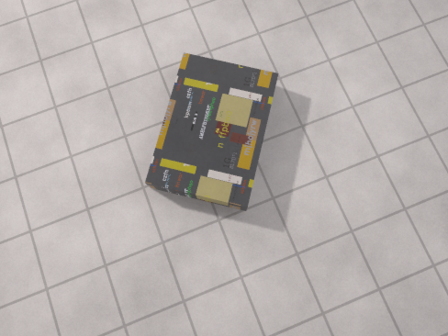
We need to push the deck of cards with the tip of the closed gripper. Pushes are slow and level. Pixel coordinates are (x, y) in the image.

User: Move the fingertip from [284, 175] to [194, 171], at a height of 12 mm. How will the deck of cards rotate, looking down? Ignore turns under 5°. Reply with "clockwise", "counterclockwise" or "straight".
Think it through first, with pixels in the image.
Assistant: In the image, it goes mostly left.
The center of mass is at [214, 130].
The push's line passes below the center of mass.
Pushing left, below the center of mass, turns it clockwise.
Answer: clockwise
